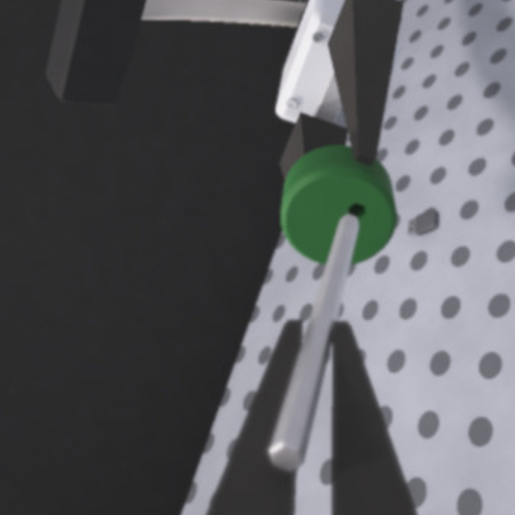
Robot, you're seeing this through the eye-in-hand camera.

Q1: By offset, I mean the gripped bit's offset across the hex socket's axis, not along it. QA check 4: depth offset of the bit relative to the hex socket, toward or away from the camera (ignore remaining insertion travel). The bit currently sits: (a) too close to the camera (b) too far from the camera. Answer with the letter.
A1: a

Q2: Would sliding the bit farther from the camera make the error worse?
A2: No

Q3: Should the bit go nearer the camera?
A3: No

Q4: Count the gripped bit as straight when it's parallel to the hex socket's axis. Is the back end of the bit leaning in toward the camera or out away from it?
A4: toward

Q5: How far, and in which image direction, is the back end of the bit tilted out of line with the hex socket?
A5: 7.6° to the left

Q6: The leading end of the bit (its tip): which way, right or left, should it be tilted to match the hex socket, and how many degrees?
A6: Left, 7.6°

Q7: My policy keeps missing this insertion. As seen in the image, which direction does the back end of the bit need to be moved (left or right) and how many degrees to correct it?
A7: Right, 7.6 degrees

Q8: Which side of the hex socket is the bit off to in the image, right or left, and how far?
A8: Left, 2.1 mm
